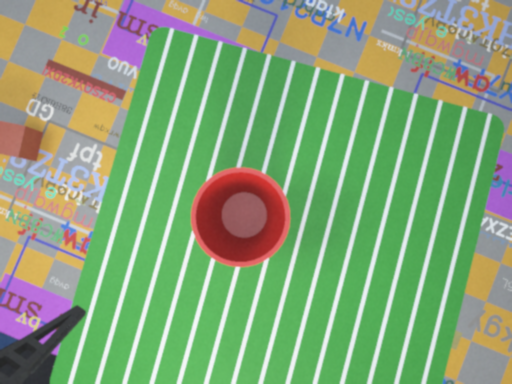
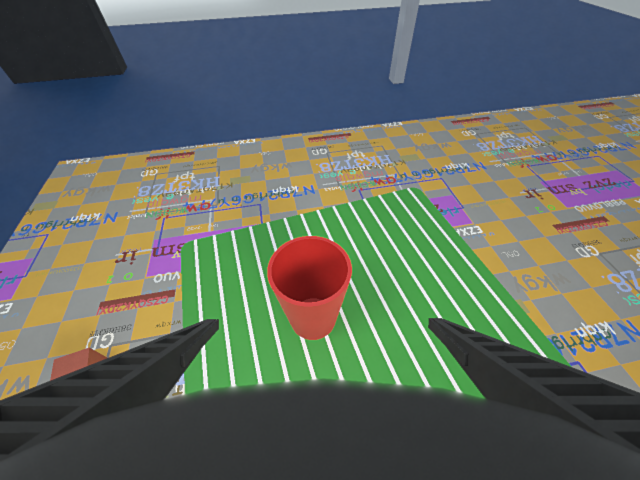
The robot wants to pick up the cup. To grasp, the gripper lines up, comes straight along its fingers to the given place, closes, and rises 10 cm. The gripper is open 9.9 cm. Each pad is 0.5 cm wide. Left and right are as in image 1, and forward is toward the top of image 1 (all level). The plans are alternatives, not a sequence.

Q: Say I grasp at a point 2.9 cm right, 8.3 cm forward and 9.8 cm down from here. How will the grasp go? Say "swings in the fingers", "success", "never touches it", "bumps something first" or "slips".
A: success

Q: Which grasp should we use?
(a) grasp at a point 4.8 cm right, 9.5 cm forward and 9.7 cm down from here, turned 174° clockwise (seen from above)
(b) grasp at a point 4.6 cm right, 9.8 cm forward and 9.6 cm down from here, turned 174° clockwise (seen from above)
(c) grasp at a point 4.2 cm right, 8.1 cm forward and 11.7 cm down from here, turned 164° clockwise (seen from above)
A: (c)

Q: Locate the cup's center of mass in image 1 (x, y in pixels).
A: (242, 215)

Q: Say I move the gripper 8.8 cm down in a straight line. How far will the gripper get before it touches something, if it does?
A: All the way

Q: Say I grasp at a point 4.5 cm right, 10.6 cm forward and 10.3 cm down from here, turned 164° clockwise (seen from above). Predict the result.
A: It slips out as the fingers close.

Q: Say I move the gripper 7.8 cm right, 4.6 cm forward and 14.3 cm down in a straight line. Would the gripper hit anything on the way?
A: Yes

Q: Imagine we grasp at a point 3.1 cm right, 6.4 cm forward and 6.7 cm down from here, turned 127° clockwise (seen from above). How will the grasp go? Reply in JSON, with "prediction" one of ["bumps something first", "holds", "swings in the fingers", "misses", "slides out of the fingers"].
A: {"prediction": "misses"}

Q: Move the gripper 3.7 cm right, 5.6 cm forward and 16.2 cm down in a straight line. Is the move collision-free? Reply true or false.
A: true

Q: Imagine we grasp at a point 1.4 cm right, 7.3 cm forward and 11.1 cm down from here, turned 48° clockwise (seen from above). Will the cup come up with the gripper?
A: No
